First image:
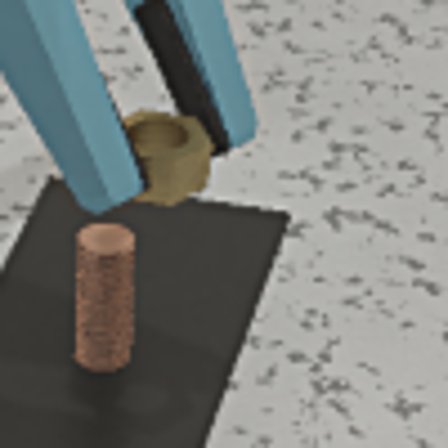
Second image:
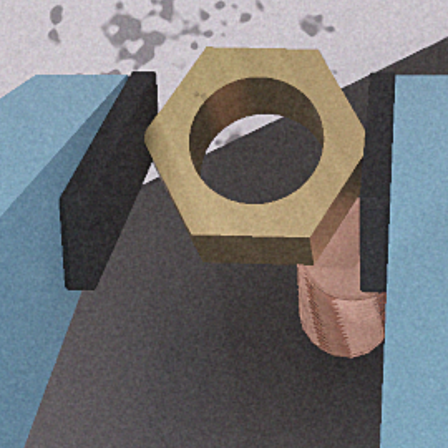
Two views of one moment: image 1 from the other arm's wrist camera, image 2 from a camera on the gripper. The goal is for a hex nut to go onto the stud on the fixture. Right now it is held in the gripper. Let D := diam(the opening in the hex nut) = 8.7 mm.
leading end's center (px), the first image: [154, 180]
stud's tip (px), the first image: [106, 237]
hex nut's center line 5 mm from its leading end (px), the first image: [157, 146]
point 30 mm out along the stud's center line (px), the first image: [112, 35]
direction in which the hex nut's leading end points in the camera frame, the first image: [-0.05, 0.74, 0.67]
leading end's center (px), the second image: [264, 173]
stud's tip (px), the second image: [352, 247]
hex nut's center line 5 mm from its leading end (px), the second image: [258, 148]
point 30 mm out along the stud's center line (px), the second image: [367, 92]
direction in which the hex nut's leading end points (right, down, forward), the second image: [0.01, 0.40, 0.92]
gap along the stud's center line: 7.5 mm
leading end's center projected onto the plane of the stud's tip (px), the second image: [266, 206]
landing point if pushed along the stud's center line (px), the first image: [152, 228]
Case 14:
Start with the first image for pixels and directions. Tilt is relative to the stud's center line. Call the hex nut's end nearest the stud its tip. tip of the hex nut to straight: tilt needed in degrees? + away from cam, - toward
+2°
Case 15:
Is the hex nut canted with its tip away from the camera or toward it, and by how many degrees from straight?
Tip toward the camera, 2°
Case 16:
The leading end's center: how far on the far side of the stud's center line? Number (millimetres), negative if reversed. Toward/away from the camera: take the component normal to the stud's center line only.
+2.8
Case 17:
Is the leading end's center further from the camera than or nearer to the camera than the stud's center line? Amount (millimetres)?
2.8 mm further
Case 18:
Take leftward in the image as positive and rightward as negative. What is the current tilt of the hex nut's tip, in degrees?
2°
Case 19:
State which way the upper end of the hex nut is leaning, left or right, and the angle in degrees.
Right, 2 degrees
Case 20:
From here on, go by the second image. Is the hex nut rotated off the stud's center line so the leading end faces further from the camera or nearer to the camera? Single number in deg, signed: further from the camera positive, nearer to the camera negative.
0
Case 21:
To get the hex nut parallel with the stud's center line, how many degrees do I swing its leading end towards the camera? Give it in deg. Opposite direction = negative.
0
